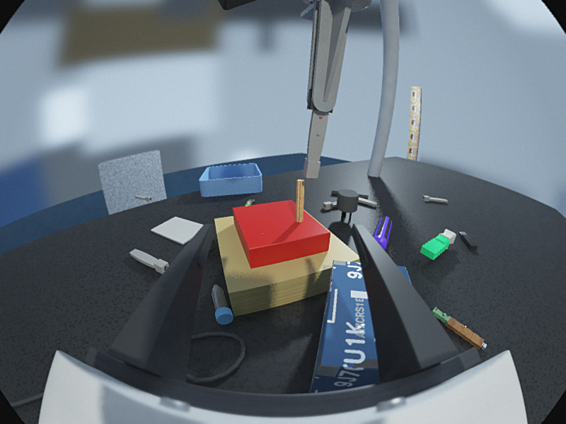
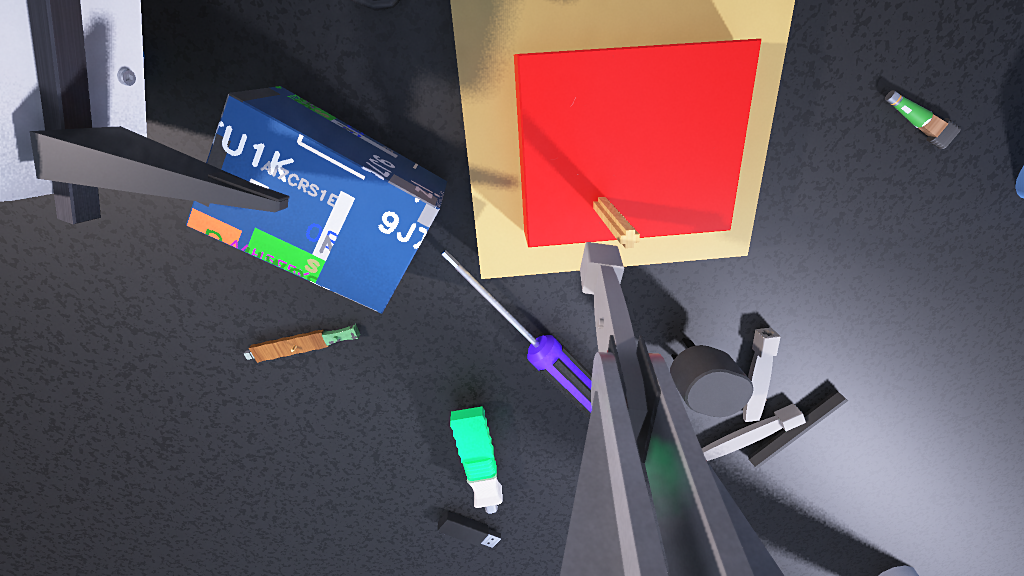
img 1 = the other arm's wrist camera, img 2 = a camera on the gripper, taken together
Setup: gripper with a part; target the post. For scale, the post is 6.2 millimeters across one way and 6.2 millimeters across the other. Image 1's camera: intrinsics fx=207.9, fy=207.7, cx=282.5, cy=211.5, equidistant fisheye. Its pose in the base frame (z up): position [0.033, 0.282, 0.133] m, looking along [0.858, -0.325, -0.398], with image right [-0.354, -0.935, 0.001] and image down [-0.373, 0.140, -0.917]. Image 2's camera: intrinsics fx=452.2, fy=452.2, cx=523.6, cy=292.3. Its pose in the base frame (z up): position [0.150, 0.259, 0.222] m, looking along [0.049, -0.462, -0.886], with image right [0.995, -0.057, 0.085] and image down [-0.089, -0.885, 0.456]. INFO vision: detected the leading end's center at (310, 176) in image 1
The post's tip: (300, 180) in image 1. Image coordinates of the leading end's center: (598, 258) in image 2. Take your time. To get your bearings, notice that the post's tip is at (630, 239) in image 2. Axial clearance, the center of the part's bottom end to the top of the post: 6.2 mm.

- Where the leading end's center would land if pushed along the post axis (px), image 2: (594, 250)
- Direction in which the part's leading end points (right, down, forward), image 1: [-0.11, 0.86, 0.49]
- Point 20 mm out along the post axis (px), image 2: (650, 263)
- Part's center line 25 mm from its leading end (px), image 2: (606, 300)
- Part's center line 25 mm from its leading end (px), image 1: (315, 147)
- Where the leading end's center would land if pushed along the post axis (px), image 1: (309, 183)
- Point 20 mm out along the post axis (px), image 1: (301, 157)

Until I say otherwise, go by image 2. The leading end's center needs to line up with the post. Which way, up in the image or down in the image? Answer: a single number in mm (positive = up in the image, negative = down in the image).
3.6

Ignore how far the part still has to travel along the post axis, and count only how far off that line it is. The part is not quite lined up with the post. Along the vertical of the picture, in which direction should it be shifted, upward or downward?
Upward

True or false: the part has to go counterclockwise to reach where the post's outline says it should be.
True.

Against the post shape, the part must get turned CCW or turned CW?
CCW

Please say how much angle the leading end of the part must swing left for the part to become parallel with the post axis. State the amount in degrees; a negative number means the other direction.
7.9
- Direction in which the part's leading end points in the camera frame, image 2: [0.05, -0.52, 0.85]

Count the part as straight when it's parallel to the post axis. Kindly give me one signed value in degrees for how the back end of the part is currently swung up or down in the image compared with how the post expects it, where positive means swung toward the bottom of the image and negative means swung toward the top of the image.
+4.0°

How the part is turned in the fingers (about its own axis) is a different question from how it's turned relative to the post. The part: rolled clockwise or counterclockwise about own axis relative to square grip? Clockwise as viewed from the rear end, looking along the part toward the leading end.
Clockwise

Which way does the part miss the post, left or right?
left

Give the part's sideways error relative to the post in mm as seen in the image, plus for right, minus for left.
-11.5 mm
